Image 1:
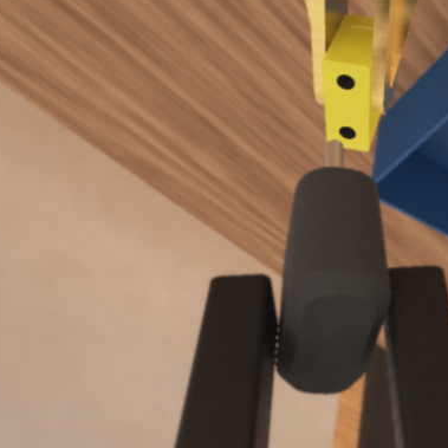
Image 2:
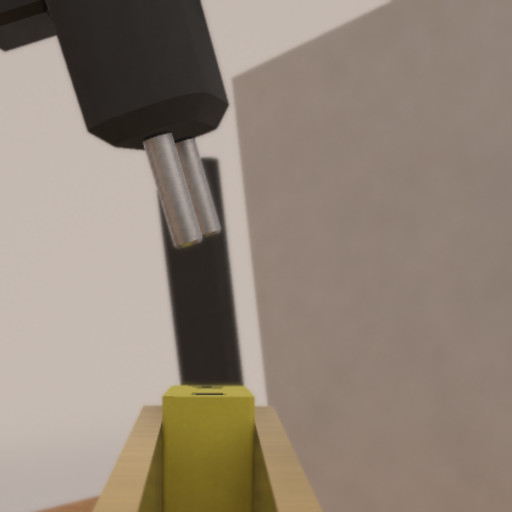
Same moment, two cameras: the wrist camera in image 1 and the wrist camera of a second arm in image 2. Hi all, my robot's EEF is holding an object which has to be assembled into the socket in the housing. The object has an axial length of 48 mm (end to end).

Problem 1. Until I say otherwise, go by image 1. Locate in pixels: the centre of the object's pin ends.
(328, 175)
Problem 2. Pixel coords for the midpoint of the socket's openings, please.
(346, 108)
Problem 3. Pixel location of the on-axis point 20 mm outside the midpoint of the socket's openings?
(326, 158)
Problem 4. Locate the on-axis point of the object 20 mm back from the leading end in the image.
(329, 232)
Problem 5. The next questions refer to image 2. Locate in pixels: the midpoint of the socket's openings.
(208, 390)
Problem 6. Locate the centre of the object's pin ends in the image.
(200, 240)
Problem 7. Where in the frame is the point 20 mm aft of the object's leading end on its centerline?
(161, 109)
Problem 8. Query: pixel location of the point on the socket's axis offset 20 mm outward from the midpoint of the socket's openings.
(209, 261)
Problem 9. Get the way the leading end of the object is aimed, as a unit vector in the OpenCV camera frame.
[0.29, 0.92, 0.26]
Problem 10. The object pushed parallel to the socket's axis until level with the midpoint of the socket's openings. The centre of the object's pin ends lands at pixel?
(199, 389)
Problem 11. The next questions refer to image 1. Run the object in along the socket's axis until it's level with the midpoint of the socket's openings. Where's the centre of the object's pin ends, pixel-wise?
(351, 114)
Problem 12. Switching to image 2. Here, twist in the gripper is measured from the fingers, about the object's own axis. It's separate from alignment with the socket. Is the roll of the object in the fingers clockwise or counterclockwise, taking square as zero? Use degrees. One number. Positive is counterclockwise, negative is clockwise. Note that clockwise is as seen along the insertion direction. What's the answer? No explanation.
-12
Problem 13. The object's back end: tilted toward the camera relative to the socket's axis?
Yes
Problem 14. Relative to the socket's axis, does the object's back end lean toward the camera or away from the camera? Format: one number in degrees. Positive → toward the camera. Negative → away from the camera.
+9
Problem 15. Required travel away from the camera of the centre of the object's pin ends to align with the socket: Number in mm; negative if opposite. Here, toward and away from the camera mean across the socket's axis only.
-2.0
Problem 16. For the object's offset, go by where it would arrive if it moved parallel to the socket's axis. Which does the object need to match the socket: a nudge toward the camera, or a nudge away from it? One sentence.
It needs a nudge toward the camera.
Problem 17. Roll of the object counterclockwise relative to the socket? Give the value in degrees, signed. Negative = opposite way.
-11
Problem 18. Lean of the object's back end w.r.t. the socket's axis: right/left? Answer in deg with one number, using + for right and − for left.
-17
